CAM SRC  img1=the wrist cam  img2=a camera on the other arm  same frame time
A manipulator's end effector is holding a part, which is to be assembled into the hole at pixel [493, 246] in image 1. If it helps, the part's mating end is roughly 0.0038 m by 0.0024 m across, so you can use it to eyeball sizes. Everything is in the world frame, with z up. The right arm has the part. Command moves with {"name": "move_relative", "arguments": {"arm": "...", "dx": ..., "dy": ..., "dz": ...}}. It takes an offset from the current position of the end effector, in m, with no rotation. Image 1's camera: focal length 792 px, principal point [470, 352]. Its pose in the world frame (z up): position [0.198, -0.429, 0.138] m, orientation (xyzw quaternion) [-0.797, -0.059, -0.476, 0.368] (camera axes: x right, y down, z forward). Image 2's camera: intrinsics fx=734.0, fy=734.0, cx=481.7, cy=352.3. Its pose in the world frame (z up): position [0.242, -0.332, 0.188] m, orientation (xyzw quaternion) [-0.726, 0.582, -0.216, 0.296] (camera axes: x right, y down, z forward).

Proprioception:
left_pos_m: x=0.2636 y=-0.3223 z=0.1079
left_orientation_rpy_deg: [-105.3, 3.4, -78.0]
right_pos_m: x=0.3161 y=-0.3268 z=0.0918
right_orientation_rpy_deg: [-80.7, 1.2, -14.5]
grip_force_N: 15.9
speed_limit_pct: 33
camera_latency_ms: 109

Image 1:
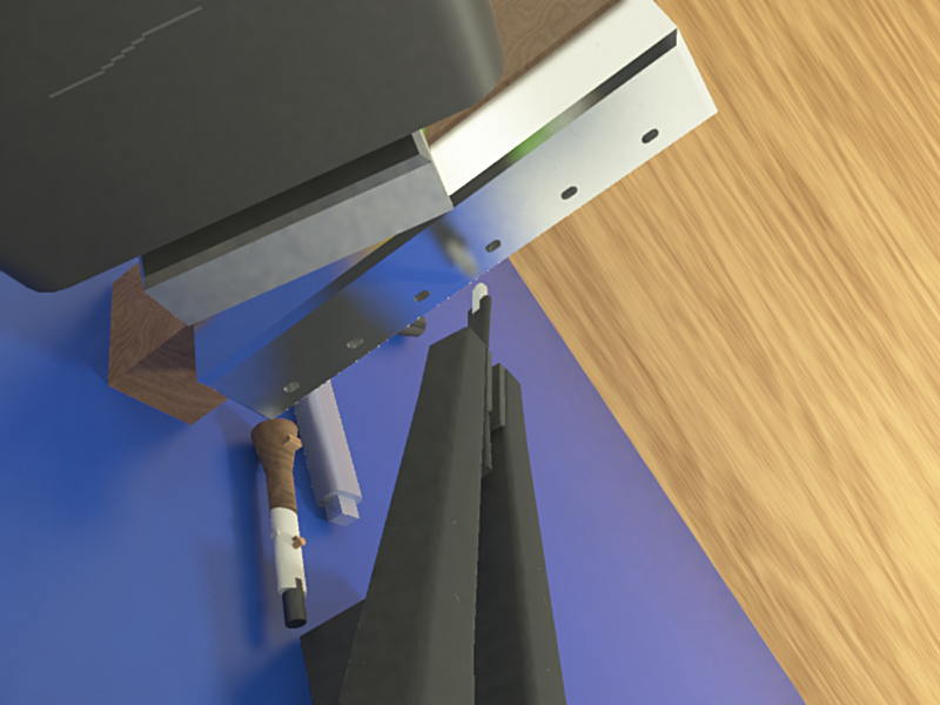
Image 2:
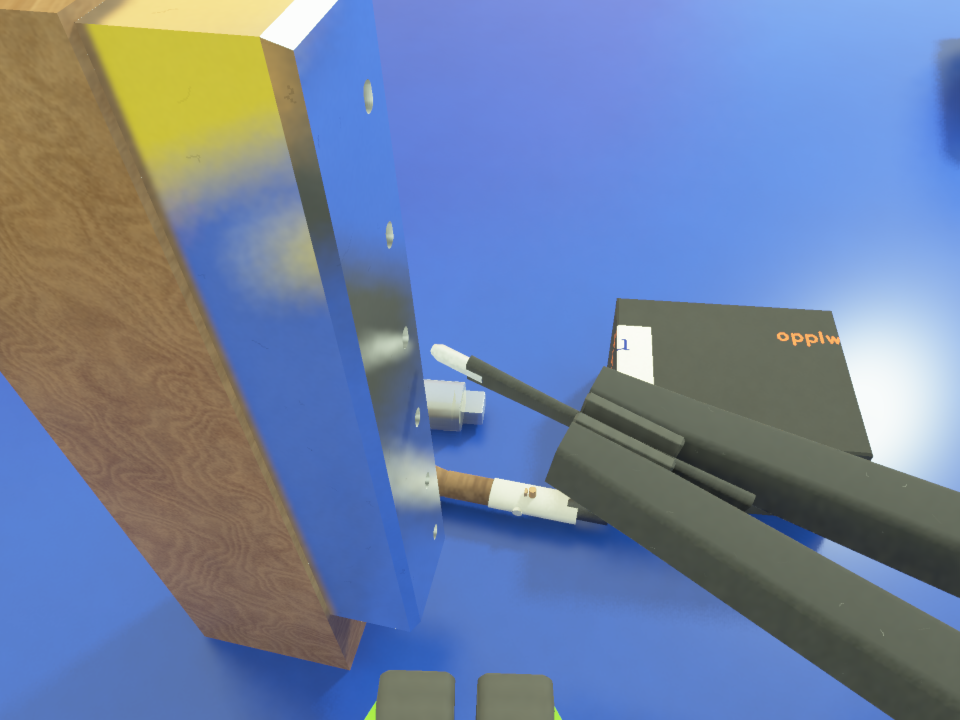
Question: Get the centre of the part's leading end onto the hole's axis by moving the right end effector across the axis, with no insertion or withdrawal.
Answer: {"name": "move_relative", "arguments": {"arm": "right", "dx": -0.0060, "dy": 0.0000, "dz": 0.0084}}
